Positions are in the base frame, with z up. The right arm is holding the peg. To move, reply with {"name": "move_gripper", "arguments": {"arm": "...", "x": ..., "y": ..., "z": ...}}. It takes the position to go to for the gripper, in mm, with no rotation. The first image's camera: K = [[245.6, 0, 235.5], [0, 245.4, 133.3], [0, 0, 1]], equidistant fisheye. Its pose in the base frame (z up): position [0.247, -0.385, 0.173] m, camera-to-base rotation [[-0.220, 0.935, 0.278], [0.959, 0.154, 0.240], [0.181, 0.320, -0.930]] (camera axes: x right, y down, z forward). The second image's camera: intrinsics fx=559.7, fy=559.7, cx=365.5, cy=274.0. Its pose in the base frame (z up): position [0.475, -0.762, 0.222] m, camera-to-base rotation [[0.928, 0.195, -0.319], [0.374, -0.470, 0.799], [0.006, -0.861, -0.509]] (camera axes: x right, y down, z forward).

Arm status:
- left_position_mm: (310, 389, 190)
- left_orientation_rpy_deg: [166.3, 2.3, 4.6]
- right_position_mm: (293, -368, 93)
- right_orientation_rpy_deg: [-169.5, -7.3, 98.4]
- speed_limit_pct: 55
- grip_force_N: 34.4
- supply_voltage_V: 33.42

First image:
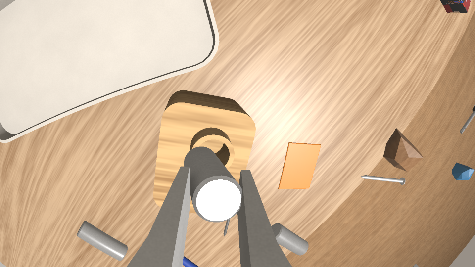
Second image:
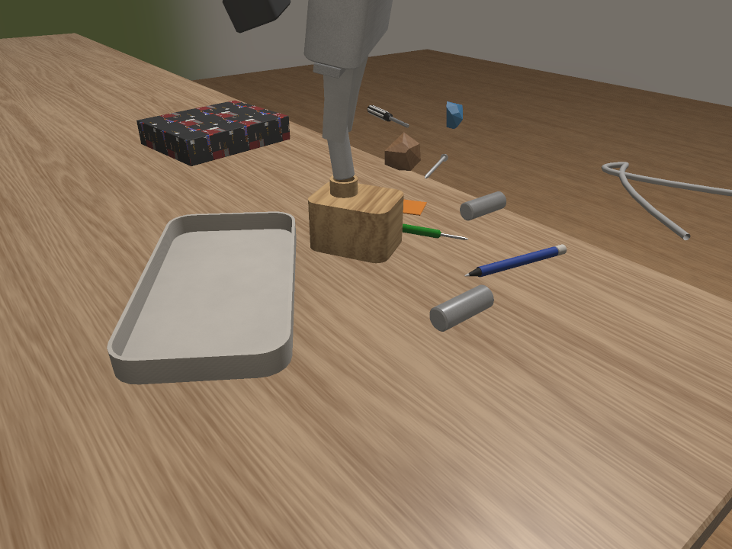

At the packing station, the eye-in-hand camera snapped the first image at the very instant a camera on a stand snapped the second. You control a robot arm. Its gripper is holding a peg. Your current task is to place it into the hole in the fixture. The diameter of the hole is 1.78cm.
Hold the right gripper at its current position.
{"name": "move_gripper", "arguments": {"arm": "right", "x": 293, "y": -368, "z": 93}}

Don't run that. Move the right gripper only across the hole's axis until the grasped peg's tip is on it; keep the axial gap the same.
{"name": "move_gripper", "arguments": {"arm": "right", "x": 290, "y": -362, "z": 93}}
